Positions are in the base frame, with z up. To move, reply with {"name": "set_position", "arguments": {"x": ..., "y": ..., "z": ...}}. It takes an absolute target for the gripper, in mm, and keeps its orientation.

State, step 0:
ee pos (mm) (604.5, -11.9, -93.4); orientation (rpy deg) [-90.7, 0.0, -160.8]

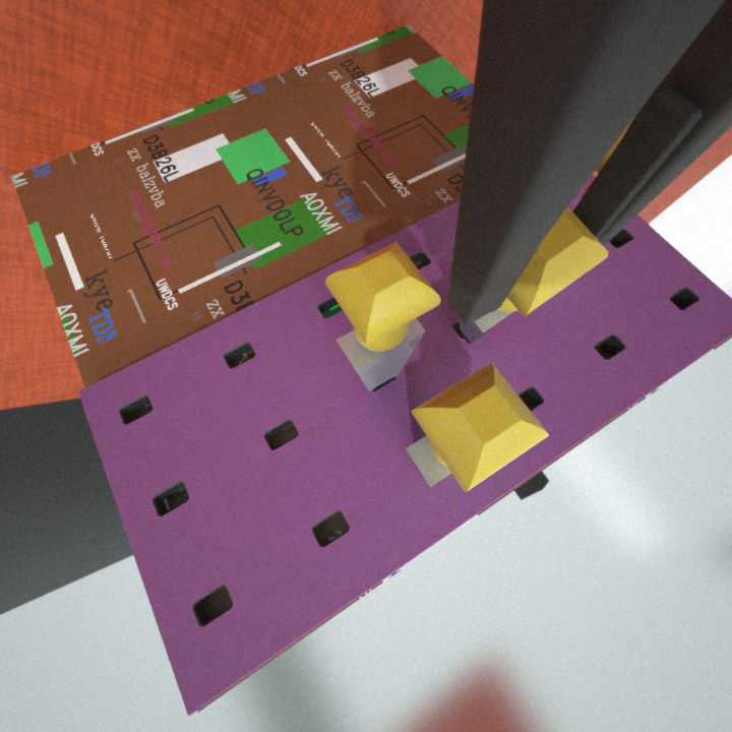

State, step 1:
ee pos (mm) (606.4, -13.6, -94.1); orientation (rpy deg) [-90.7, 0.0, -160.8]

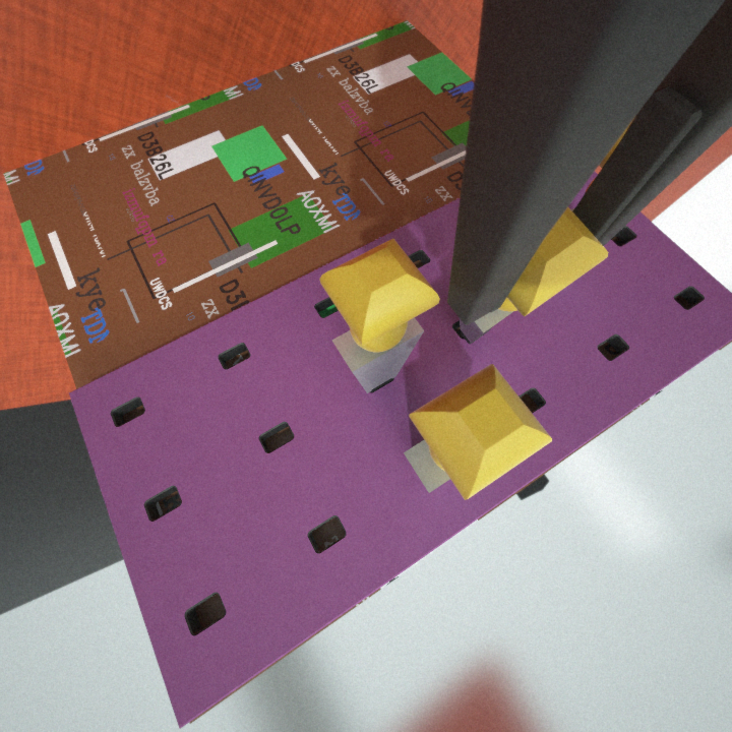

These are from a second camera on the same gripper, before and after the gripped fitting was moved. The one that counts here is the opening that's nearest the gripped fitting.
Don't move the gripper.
{"name": "set_position", "arguments": {"x": 606.4, "y": -13.6, "z": -94.1}}
